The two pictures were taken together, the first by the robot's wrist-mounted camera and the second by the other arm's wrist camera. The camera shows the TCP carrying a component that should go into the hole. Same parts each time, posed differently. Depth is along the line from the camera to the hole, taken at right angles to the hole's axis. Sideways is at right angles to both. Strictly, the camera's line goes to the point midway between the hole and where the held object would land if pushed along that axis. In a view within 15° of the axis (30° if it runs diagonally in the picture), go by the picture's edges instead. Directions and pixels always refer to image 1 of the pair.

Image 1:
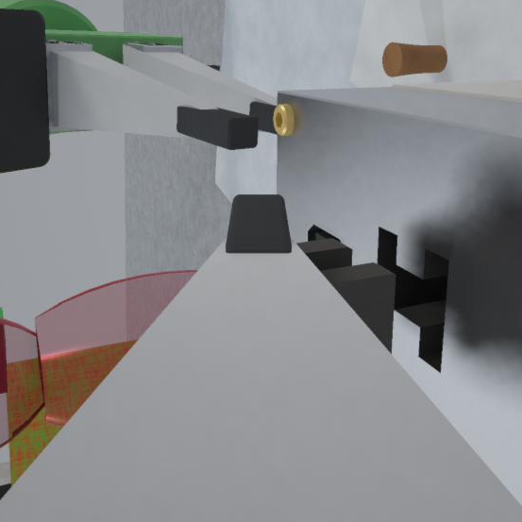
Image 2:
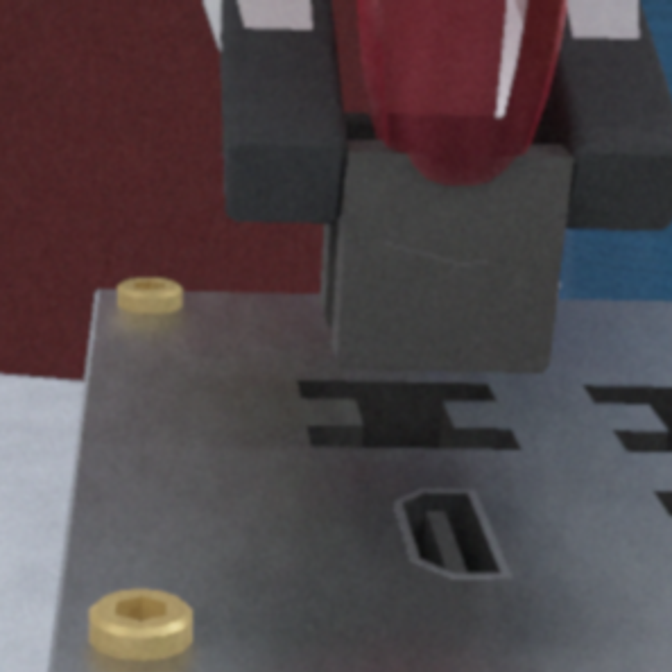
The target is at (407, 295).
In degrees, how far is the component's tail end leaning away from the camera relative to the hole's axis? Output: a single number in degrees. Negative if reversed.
0
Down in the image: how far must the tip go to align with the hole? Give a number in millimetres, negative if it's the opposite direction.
0
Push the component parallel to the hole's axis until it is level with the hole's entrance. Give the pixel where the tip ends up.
(400, 298)

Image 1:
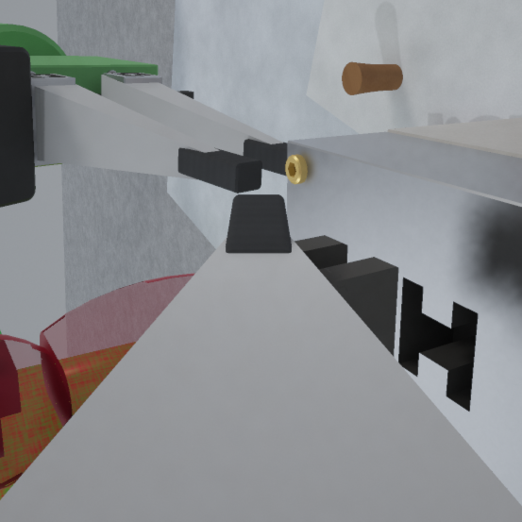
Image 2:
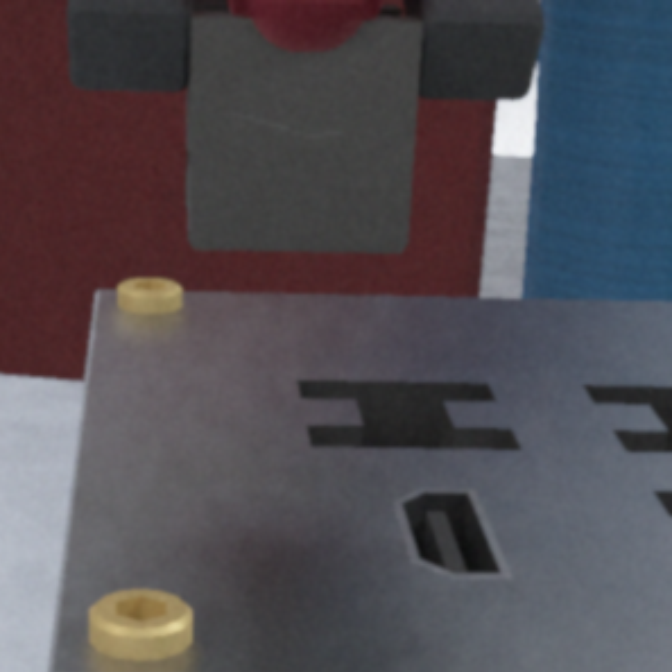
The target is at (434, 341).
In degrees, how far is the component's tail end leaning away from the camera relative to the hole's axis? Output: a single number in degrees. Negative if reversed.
-2
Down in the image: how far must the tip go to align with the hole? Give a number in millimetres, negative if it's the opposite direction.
9
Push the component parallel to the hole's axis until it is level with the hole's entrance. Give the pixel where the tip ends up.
(434, 281)
